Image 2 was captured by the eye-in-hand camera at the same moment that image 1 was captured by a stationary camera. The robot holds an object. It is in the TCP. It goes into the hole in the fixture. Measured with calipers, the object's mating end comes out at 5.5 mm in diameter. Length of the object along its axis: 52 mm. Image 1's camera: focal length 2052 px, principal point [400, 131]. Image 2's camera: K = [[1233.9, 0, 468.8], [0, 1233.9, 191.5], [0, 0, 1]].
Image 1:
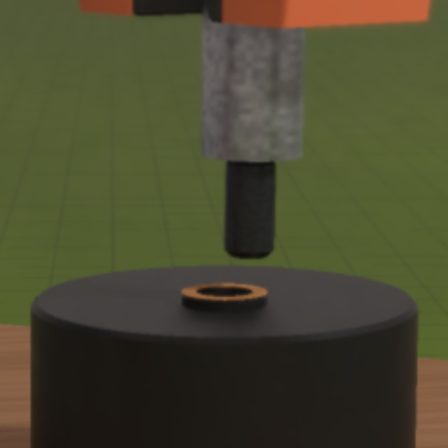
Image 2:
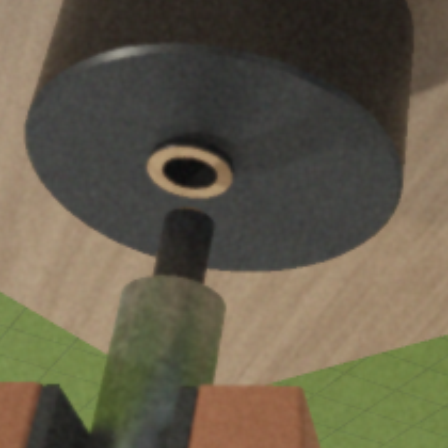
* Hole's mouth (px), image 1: [224, 291]
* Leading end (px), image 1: [248, 256]
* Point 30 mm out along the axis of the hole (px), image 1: [227, 12]
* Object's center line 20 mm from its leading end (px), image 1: [252, 72]
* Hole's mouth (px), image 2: [190, 172]
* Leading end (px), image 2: [190, 216]
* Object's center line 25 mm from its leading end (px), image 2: [150, 425]
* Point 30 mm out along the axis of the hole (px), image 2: [139, 422]
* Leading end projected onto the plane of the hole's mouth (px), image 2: [195, 190]
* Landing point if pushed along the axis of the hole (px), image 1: [248, 288]
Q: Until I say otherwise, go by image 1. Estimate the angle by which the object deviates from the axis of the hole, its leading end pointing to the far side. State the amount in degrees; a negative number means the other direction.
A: 0
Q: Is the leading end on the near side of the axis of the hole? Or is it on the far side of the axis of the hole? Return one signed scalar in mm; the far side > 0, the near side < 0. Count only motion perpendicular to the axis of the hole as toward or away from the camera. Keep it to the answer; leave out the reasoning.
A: 2
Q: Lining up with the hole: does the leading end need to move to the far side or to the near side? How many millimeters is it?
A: Near side, 2 mm
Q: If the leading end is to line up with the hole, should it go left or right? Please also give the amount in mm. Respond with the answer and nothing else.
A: Left, 3 mm
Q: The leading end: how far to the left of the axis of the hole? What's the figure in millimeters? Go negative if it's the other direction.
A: -3
